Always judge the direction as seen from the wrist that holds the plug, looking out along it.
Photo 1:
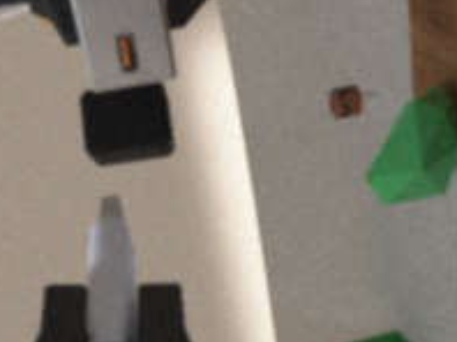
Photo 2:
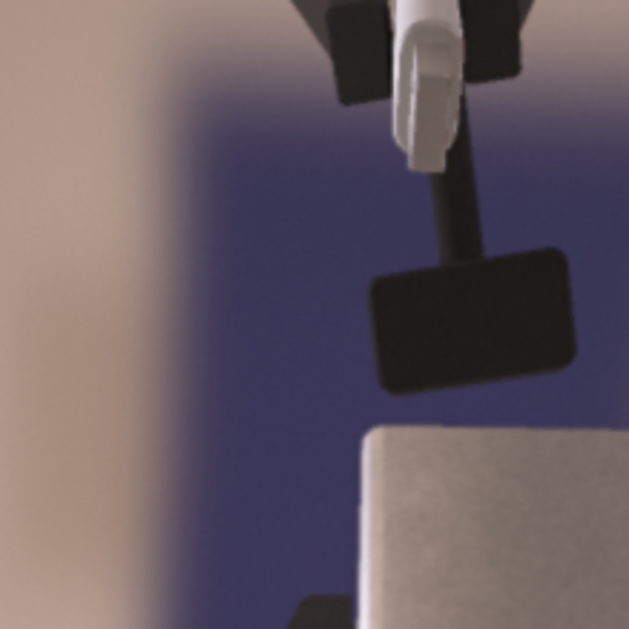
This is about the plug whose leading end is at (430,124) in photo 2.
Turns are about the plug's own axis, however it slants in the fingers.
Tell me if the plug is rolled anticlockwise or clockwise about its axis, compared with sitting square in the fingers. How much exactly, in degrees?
Anticlockwise, 11°
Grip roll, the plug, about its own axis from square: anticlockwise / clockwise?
Anticlockwise
